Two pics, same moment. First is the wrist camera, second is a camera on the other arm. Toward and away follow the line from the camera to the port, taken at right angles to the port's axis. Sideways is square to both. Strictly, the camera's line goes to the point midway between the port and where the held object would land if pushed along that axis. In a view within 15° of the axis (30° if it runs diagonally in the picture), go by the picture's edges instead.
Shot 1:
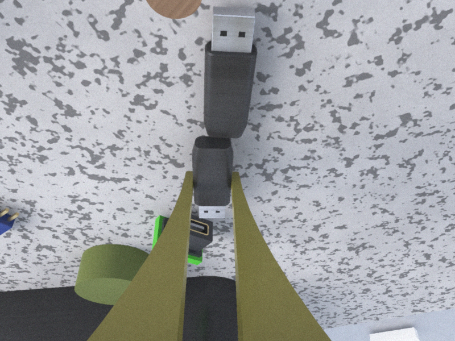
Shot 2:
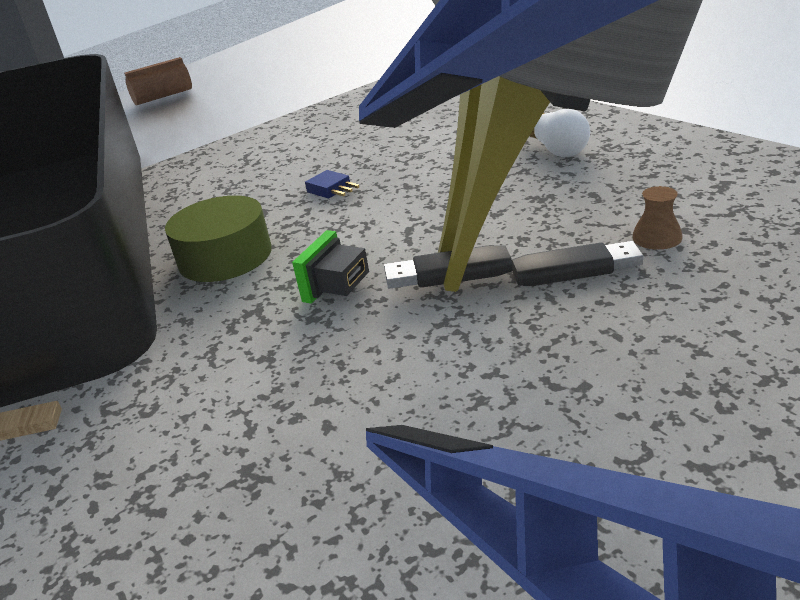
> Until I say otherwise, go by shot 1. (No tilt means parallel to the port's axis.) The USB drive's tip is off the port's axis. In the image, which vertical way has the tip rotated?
Down
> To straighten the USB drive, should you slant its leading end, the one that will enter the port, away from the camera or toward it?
toward
